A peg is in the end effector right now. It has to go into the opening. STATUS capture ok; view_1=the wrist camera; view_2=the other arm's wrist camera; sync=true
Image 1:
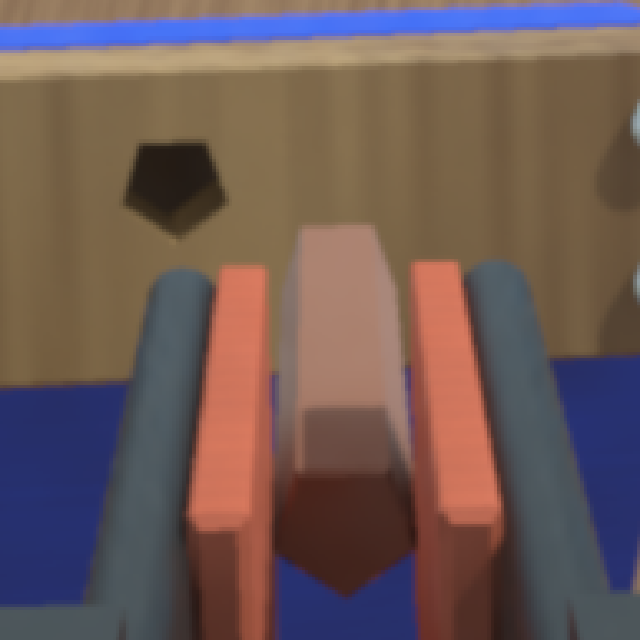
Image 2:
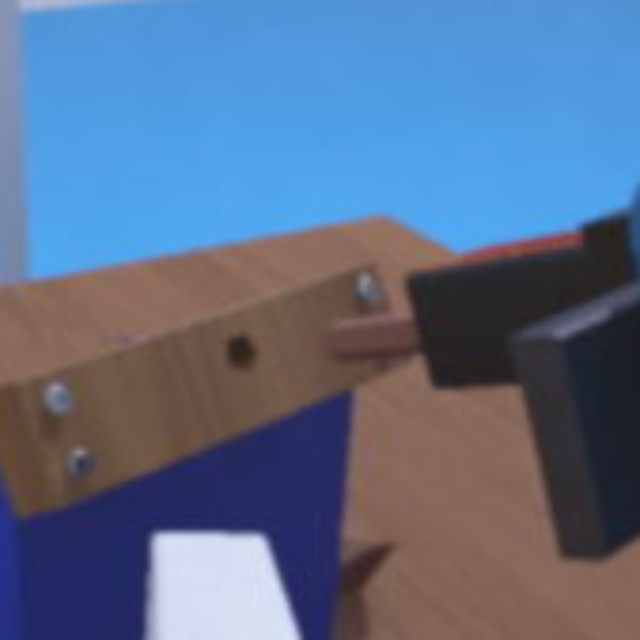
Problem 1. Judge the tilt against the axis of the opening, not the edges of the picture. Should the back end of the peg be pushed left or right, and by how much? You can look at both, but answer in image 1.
Right, 6°
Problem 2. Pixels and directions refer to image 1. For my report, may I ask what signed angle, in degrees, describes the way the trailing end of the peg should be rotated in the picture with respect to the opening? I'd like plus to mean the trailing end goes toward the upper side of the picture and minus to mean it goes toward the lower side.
+8°
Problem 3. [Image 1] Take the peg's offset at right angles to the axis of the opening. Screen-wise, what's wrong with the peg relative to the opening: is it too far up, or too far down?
It's too far down on the screen.
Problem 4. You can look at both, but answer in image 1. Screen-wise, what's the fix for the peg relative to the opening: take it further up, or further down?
Take it further up on the screen.
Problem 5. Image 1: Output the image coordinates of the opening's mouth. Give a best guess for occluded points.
(174, 187)
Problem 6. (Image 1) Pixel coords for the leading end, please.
(338, 271)
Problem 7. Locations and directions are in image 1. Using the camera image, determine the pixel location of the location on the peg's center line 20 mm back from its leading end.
(340, 374)
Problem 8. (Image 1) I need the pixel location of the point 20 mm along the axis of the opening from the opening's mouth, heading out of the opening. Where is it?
(188, 232)
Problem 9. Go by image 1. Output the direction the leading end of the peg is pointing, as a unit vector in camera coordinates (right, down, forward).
[0.00, -0.28, 0.96]
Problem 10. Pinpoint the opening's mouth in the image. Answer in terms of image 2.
(241, 353)
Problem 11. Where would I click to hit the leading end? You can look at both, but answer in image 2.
(335, 342)
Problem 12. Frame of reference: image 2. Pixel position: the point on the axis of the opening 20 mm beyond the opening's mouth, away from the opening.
(308, 329)
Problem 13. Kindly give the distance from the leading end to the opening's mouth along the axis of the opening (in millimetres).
14.4 mm
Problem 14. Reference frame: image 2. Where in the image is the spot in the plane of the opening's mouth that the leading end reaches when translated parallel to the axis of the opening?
(287, 358)
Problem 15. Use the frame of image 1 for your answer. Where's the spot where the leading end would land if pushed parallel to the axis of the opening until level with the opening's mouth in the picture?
(316, 236)
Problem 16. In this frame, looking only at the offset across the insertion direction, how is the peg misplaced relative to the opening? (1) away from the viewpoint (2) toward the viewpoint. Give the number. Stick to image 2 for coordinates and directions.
1
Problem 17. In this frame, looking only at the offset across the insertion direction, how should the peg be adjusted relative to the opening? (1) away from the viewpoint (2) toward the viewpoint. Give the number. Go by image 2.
2
